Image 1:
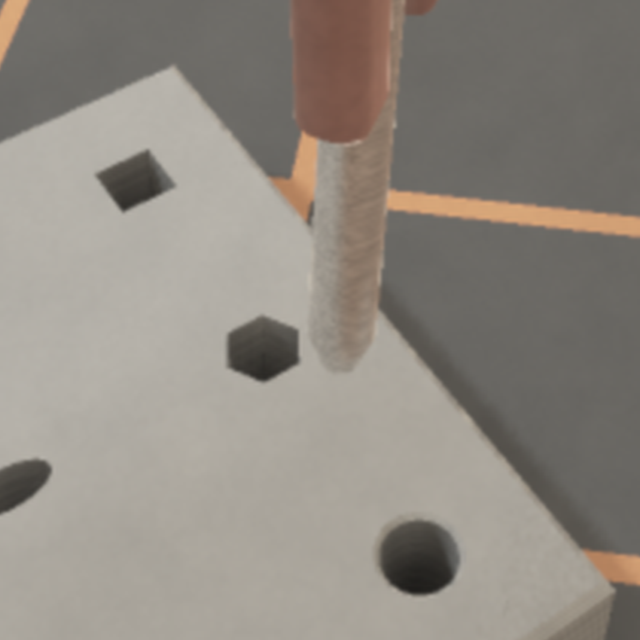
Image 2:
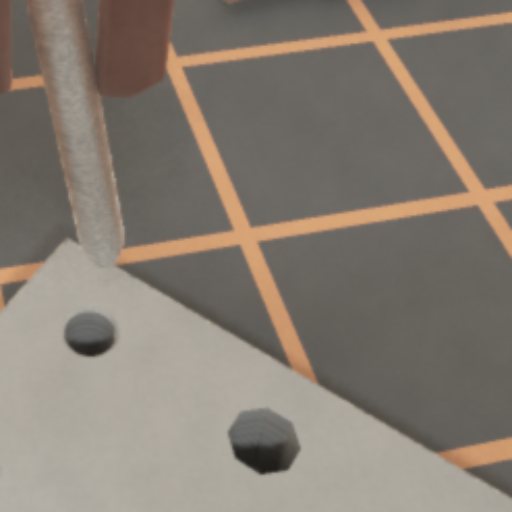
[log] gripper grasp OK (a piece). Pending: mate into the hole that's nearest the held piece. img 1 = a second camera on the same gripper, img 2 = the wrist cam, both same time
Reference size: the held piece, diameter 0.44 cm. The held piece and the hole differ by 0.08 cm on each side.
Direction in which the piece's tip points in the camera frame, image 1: [-0.07, 0.84, 0.54]
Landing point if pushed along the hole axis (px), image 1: (340,535)
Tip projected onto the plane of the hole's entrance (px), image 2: (96,377)
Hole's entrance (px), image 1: (419,554)

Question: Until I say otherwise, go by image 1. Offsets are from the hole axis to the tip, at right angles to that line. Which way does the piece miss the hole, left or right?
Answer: left

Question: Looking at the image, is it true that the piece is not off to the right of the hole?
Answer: Yes

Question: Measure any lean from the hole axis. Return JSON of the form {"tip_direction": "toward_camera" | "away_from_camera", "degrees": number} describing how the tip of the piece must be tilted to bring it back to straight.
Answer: {"tip_direction": "away_from_camera", "degrees": 9.1}

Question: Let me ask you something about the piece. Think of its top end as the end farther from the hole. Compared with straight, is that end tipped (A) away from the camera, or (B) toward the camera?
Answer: A
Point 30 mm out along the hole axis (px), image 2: (101,155)

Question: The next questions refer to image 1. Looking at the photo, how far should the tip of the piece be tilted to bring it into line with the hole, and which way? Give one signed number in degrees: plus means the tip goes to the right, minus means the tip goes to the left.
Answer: 2.7°

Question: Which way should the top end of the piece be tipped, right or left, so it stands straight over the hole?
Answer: It should be tipped left.
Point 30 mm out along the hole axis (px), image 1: (434,300)
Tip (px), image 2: (105,256)

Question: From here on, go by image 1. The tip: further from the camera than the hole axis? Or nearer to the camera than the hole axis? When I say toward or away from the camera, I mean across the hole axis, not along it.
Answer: Further

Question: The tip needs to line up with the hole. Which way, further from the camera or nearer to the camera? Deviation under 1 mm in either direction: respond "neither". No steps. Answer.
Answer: Nearer
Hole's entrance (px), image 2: (89,331)
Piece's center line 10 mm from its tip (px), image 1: (347,241)
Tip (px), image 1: (339,359)
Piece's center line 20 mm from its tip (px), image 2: (77,114)
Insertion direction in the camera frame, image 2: [-0.02, 0.74, 0.67]

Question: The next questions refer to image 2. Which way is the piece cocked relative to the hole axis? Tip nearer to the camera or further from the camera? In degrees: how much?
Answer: 1.1 degrees further
